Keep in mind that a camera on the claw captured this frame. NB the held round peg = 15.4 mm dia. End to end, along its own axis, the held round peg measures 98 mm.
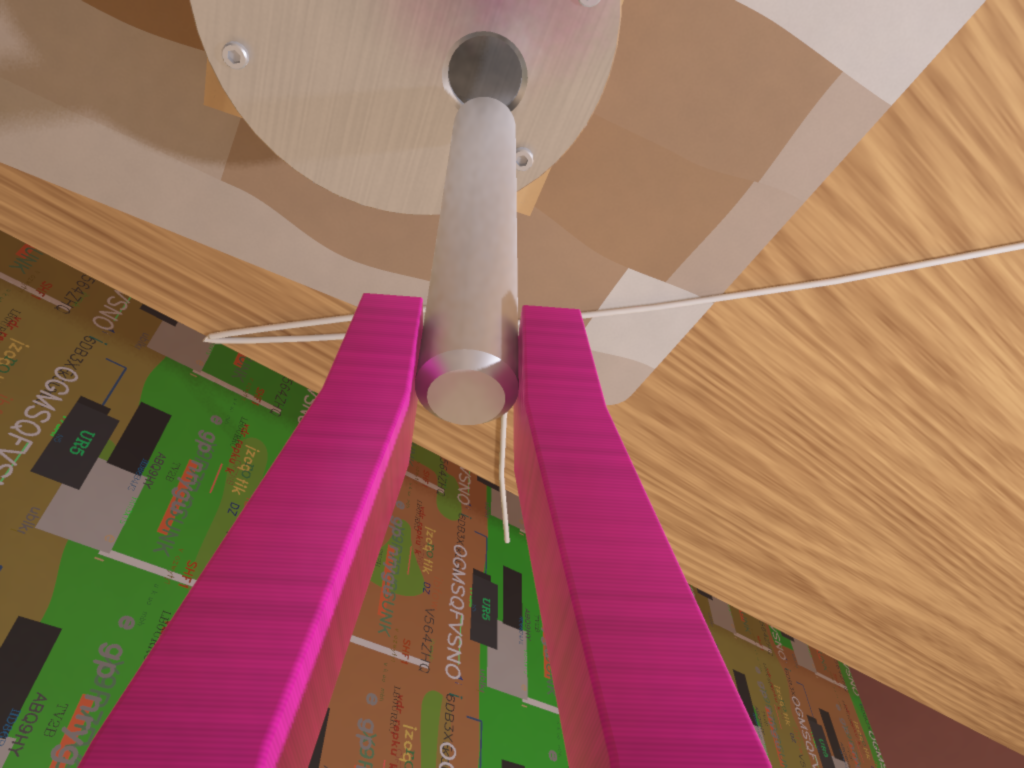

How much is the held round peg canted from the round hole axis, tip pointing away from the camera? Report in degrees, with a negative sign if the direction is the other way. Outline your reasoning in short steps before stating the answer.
Tip at [484, 124]
50 mm back along its center line: [477, 228]
If it were straight, that would be at [478, 225]
The difference has a component of 2.9 px away from the camera
At about 4.54 px/mm, that's 2.9 / 4.54 = 0.6 mm
Its back end leans asin(0.6 / 50) = 1° that way, so its tip points toward the camera
Answer: -1

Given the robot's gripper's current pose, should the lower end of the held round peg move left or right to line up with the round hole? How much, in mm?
left, 0.8 mm

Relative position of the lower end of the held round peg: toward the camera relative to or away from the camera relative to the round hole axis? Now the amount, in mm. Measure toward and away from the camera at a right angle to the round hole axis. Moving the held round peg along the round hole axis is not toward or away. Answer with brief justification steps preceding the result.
Tip at [484, 124], round hole at [484, 77]
Gap along the axis ≈ 8.1 mm
Pushed straight in, it lands at [485, 112]
Its miss has a component of 34.9 px away from the camera
Scale that way ≈ 4.0 px/mm
Offset = 34.9 / 4.0 = 8.7 mm
Answer: away, 8.7 mm

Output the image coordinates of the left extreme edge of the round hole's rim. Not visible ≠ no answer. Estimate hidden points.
[447, 73]

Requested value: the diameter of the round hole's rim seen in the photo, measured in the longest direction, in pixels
78 px

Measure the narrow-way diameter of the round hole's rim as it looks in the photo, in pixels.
74 px

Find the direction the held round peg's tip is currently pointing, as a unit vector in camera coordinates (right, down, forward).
[0.00, -0.68, 0.73]

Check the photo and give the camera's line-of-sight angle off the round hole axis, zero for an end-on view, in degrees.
18 degrees

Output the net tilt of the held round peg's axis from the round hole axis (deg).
1 degree
